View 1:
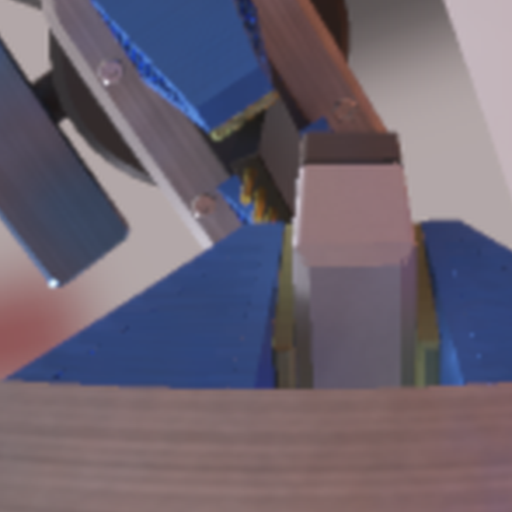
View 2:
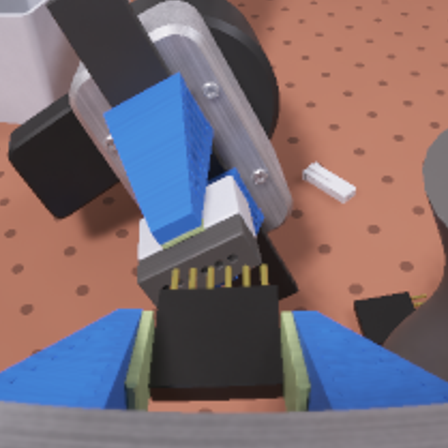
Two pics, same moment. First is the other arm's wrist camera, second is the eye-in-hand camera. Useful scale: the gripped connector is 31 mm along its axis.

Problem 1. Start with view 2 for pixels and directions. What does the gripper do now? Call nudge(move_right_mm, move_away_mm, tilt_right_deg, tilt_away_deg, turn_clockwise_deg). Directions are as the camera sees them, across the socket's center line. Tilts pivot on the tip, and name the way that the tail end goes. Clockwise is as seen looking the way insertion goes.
nudge(-4.5, 13.3, 6, -4, -23)
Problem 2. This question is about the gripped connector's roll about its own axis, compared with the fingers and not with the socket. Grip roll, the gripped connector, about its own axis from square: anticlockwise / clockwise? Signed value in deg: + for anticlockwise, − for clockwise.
5
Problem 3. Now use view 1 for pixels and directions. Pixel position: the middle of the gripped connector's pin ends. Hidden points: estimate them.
(274, 250)
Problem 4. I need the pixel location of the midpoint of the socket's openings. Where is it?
(352, 243)
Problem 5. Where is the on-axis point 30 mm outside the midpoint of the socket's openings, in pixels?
(349, 146)
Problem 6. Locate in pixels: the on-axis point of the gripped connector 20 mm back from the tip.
(284, 174)
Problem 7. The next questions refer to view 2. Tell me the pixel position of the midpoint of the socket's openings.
(199, 274)
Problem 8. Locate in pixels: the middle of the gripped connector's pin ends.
(219, 269)
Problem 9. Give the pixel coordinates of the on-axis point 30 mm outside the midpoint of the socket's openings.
(208, 368)
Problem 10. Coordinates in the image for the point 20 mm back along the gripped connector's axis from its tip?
(217, 345)
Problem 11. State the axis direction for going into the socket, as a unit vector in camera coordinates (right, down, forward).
[-0.10, -0.48, 0.87]
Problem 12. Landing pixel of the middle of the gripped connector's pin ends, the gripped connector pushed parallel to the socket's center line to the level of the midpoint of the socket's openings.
(213, 224)
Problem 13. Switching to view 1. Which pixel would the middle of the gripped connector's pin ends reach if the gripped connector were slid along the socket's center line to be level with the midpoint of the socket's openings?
(266, 312)
